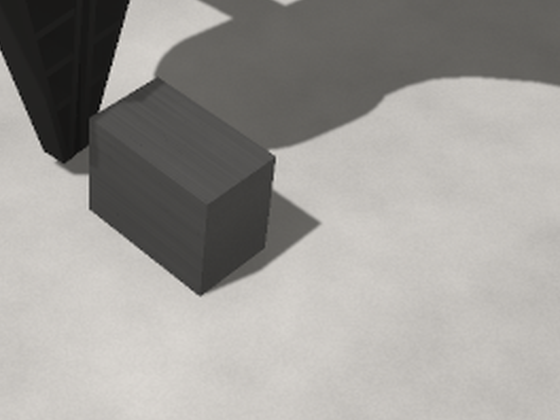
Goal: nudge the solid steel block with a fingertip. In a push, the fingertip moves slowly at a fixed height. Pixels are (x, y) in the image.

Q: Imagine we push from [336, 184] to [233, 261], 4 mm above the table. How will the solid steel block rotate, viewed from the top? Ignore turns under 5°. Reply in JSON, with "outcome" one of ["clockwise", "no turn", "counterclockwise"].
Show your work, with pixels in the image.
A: In the image, it goes mostly left.
The center of mass is at [178, 184]. Projected to the push's height, it's at [176, 217].
The push's line passes below the center of mass.
Pushing left, below the center of mass, turns it clockwise.
Answer: {"outcome": "clockwise"}
